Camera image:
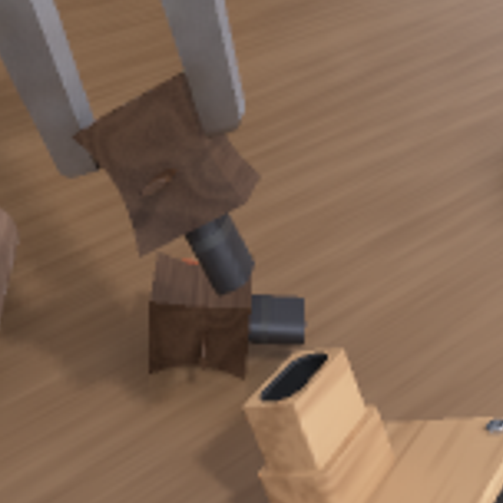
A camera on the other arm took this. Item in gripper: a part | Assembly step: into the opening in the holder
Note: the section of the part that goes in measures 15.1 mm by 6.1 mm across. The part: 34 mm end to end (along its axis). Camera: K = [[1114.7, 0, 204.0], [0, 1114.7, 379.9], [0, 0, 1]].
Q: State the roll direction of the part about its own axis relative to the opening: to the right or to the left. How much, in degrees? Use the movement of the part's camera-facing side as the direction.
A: right, 25°

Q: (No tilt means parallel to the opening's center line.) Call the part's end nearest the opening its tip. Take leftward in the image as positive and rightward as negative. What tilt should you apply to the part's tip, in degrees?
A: 7°

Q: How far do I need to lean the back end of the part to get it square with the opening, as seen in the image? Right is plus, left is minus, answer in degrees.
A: 7°

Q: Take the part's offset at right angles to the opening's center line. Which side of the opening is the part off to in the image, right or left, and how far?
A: Left, 3 mm

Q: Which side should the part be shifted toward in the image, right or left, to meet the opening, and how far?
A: Right, 3 mm
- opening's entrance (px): (293, 376)
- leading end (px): (236, 279)
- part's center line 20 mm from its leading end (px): (180, 175)
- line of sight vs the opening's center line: 68°
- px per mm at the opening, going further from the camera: 2.1
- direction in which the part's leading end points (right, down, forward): [0.47, 0.84, 0.26]
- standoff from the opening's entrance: 21 mm
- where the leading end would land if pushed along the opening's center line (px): (278, 385)
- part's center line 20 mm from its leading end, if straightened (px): (194, 170)
